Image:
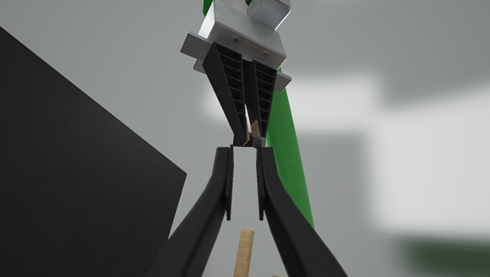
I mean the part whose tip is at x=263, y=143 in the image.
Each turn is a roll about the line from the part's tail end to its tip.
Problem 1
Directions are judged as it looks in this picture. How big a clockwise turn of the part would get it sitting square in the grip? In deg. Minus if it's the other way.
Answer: +9
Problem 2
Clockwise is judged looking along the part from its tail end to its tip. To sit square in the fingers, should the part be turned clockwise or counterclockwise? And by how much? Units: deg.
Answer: counterclockwise, 9°
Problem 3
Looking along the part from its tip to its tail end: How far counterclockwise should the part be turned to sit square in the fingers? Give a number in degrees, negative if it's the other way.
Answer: -9
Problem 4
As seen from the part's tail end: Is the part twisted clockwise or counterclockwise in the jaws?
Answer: clockwise
